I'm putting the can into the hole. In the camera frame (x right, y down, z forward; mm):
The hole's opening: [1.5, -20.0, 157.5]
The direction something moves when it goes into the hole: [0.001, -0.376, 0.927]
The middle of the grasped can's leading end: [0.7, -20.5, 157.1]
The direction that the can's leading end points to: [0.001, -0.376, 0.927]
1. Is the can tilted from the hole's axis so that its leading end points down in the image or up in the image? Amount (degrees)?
0.0°

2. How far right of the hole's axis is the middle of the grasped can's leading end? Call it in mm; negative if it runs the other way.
-1

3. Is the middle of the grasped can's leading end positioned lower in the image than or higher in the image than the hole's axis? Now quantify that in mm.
1 mm higher
